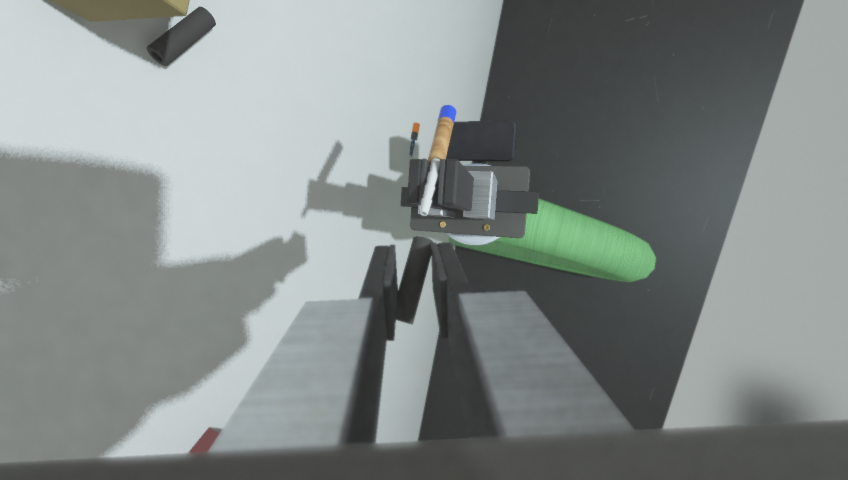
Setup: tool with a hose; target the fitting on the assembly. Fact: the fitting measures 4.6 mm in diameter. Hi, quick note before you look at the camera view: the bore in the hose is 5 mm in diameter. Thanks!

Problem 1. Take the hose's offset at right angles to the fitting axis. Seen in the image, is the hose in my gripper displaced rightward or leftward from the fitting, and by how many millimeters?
Rightward, 2.8 mm
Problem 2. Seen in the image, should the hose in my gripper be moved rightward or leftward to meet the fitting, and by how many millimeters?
Leftward, 2.8 mm
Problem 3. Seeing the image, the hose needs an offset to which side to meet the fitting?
The left
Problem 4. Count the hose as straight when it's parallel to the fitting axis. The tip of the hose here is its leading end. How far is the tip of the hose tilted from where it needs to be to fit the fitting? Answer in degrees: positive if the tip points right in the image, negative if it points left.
+2°
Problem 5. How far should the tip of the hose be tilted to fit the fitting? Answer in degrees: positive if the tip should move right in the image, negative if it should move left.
-2°
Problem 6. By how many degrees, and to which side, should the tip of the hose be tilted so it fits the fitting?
2° to the left
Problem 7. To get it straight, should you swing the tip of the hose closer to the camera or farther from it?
farther
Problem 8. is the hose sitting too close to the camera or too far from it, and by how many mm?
too far from the camera, 2.2 mm
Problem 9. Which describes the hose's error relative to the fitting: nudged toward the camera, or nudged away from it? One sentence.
It's nudged away from the camera.
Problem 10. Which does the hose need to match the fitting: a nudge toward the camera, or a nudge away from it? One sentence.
It needs a nudge toward the camera.
